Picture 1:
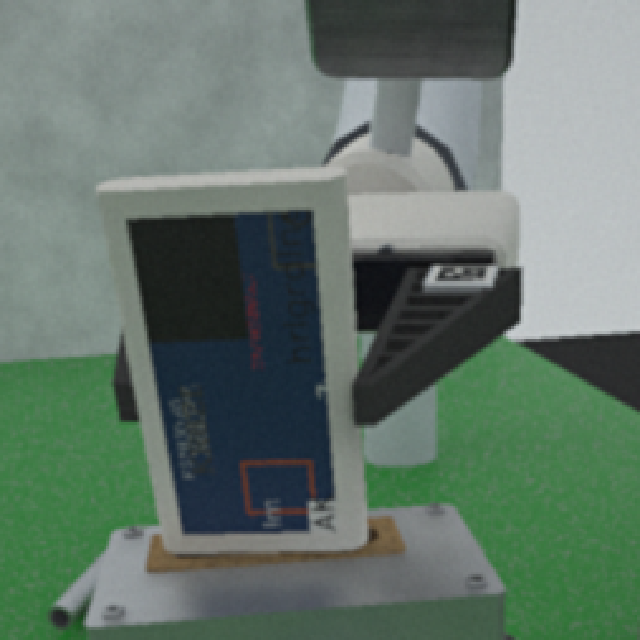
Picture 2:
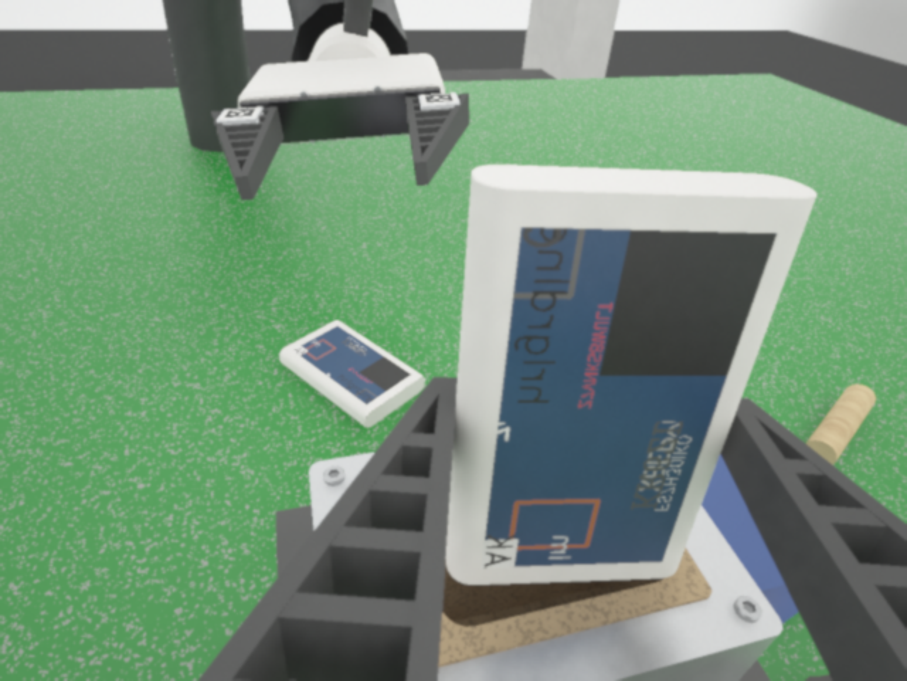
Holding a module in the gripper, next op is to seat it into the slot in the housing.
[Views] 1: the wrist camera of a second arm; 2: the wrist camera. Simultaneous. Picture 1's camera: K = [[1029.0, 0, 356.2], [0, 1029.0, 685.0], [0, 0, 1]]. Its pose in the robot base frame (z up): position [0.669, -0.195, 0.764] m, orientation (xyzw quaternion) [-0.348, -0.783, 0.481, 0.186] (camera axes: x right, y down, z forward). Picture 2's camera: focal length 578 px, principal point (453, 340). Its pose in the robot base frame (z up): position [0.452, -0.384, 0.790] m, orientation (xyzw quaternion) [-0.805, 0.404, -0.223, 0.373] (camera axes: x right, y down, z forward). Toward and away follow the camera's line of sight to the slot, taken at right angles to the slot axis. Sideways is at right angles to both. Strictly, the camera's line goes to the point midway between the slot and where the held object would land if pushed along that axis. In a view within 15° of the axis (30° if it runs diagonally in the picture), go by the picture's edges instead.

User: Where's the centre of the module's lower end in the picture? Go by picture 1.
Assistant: (266, 540)

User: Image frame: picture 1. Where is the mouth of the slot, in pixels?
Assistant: (274, 541)

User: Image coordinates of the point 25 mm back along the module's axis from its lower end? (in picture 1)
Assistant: (253, 438)

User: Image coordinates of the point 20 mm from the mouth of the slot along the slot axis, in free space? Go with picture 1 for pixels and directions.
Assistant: (267, 457)

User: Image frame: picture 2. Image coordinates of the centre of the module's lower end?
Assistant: (561, 556)

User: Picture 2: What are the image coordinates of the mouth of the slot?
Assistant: (555, 571)

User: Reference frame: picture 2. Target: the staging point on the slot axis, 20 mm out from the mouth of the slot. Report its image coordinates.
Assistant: (574, 512)

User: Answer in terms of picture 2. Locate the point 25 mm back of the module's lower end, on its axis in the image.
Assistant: (581, 464)

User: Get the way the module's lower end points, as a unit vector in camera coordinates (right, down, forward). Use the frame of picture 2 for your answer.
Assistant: [-0.05, 0.86, 0.50]

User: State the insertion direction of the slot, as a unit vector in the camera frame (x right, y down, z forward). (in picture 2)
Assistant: [-0.06, 0.78, 0.62]

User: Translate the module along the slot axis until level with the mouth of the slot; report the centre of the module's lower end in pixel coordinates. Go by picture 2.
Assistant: (560, 559)

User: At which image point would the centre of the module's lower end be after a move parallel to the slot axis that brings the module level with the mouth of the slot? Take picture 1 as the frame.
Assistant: (266, 545)

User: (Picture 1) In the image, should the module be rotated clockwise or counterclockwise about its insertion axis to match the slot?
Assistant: counterclockwise

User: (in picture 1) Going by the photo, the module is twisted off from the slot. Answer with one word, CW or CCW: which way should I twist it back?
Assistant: CCW

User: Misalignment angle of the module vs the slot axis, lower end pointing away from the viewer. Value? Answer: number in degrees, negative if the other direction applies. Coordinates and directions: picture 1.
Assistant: 8

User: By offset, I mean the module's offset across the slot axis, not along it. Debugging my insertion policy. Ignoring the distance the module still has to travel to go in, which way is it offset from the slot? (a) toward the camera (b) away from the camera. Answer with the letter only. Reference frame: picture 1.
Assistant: a

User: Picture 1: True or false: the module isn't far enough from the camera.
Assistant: True

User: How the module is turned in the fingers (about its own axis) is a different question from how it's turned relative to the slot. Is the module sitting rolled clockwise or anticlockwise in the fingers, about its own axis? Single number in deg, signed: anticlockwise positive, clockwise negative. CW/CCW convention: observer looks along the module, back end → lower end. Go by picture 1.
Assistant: 7

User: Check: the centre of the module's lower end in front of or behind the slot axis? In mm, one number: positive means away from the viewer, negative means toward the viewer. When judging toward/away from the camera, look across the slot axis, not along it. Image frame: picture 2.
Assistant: 3.0

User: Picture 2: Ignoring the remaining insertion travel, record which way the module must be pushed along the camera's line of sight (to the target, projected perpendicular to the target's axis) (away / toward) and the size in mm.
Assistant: Toward, 3.0 mm
